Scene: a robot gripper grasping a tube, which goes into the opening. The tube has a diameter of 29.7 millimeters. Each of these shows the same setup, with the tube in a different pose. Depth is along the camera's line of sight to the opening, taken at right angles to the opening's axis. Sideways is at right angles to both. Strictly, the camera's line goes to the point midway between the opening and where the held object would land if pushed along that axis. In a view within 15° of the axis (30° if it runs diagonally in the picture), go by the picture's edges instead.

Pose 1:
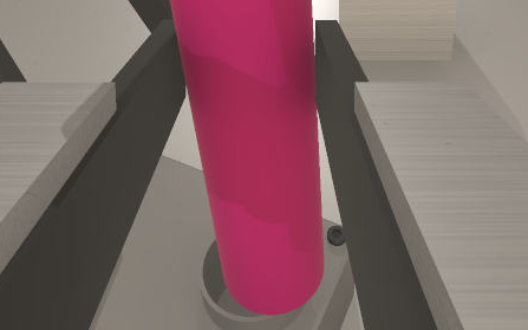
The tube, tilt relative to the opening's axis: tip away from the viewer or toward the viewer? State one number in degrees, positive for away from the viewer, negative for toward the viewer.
0
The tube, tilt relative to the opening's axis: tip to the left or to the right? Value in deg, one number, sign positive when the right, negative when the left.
0
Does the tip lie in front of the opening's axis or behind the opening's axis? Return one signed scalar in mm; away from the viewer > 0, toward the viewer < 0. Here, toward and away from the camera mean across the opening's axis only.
-1

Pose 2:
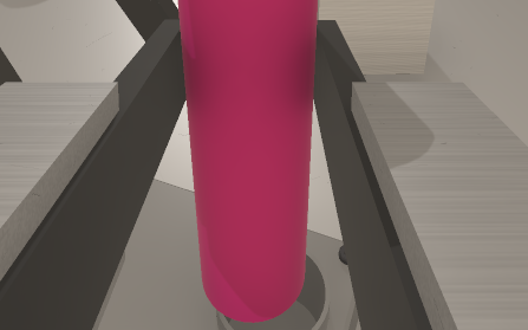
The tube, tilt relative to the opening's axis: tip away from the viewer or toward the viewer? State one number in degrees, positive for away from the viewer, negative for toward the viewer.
-1
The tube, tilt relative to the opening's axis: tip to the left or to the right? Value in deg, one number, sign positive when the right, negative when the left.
0
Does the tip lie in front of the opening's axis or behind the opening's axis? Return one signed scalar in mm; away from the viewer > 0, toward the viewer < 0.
4

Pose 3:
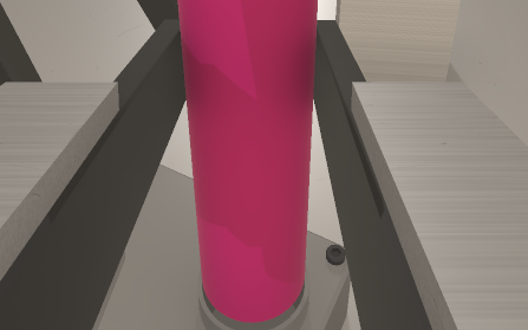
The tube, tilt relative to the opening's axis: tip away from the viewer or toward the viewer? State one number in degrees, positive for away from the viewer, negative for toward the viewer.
0
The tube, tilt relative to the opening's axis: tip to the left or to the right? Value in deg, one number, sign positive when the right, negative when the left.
0
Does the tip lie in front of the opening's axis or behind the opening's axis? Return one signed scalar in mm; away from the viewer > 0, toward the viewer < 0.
0

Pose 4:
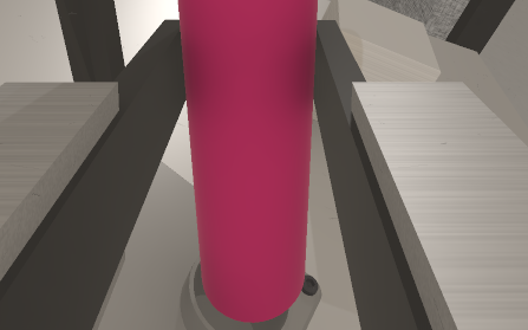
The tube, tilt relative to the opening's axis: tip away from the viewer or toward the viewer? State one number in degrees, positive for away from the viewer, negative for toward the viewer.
12
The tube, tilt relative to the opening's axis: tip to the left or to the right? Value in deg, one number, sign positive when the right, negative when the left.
19
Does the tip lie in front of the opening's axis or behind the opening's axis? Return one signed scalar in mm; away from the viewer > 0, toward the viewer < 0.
0

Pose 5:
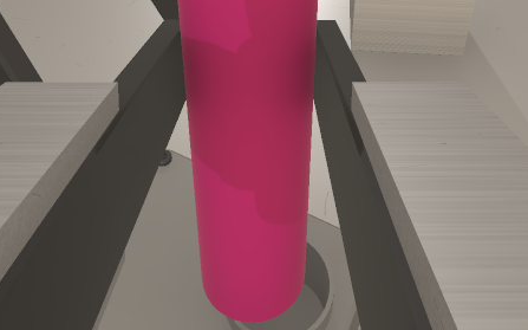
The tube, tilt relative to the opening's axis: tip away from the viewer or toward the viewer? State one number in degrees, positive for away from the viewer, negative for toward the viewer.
-7
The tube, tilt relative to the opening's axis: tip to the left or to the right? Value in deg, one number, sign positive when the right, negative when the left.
-2
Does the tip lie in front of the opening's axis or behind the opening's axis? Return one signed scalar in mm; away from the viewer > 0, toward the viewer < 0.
1

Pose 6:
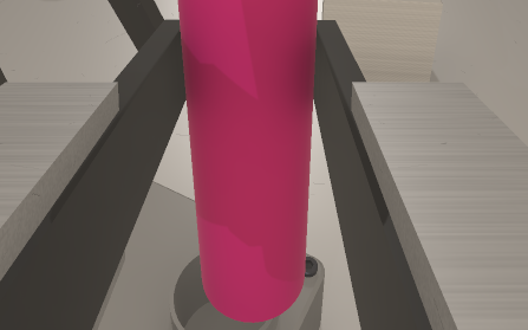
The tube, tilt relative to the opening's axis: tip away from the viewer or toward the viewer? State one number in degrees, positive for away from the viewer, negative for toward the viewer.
0
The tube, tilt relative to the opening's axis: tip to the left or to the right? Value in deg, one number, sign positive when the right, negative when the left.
0

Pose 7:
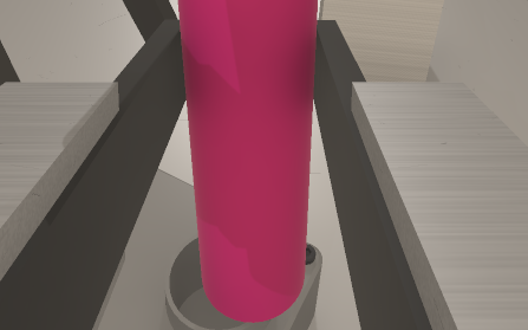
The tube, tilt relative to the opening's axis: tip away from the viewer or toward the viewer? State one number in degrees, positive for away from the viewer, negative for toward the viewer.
-1
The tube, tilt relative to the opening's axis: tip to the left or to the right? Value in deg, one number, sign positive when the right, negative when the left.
3
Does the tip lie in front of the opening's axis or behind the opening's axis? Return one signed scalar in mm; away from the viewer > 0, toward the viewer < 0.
0

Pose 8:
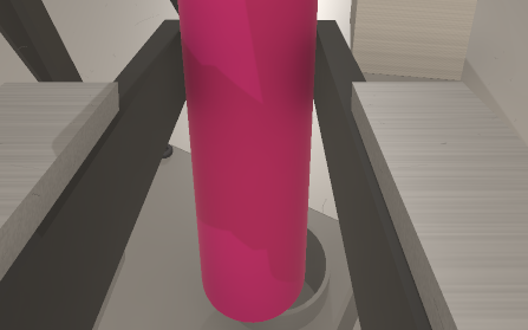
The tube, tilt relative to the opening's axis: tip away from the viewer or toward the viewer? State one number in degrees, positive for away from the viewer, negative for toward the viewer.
0
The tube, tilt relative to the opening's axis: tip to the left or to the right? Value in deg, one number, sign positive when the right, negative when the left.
1
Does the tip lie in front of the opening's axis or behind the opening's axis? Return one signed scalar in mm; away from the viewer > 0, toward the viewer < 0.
-3
